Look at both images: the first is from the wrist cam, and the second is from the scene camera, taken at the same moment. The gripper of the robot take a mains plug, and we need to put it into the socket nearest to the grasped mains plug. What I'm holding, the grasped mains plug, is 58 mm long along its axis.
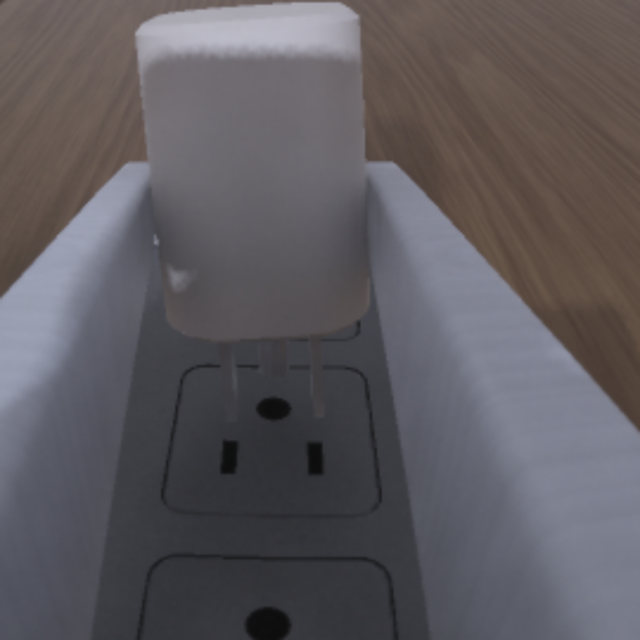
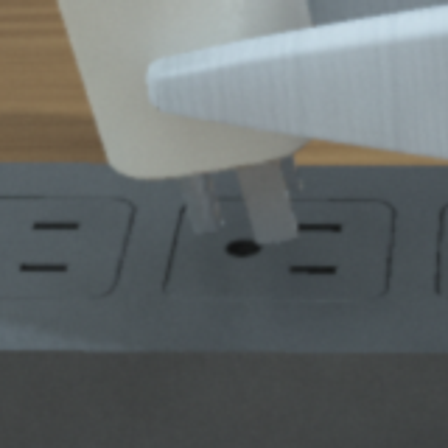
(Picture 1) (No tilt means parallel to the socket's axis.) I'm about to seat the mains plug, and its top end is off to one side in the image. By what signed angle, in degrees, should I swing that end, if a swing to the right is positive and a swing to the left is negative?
4°
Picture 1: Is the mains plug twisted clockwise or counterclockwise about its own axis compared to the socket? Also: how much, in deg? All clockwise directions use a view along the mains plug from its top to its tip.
Counterclockwise, 2 deg
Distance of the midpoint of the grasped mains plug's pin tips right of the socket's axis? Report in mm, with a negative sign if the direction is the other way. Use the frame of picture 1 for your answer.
0.3
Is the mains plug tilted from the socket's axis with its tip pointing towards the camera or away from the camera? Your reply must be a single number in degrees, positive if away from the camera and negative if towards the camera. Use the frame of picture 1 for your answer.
-10
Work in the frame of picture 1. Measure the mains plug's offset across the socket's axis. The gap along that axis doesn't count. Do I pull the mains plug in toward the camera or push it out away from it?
Pull it in toward the camera, 5.1 mm.
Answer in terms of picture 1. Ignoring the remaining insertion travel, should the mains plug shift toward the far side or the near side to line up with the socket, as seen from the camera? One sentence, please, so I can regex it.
It should shift toward the near side.
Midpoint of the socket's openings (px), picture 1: (272, 434)
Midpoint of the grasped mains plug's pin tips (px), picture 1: (275, 392)
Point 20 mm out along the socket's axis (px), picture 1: (274, 331)
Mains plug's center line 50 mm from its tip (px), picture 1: (251, 68)
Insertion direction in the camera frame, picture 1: [0.00, 0.92, 0.39]
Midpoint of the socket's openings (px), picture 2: (282, 248)
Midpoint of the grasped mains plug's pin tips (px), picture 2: (247, 222)
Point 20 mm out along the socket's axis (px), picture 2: (274, 128)
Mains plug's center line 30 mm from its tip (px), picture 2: (197, 46)
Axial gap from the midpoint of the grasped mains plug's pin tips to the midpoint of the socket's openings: 4.3 mm
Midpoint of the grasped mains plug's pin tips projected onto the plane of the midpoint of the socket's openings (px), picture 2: (248, 247)
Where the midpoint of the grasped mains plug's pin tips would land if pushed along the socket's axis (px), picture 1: (275, 412)
